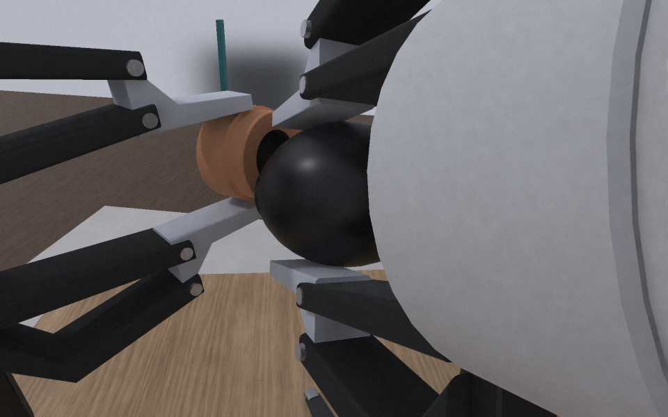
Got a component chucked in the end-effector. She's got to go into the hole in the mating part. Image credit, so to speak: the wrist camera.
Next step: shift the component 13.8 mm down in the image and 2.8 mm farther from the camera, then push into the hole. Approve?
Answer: Not yet. That move goes the wrong way. Swing the component's rear end 10° down in the image and 5° closer to the camera, pivoting on its tip. Move the component 13.8 mm up in the image and 2.8 mm farther from the camera. Then slide it straight in.
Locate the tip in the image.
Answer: (270, 194)
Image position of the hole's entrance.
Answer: (275, 157)
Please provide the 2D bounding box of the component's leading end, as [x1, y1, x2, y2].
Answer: [254, 168, 285, 220]
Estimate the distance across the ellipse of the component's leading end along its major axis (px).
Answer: 52 px
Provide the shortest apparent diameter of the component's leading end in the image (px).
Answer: 31 px
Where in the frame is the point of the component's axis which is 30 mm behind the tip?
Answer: (344, 194)
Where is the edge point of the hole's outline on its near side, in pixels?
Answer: (256, 152)
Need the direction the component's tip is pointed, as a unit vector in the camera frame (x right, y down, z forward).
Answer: [-0.88, -0.02, 0.47]
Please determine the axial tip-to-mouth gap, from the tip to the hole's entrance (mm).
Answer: 3.2 mm
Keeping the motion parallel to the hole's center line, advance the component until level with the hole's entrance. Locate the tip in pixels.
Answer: (264, 192)
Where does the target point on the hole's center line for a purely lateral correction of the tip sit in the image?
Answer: (282, 158)
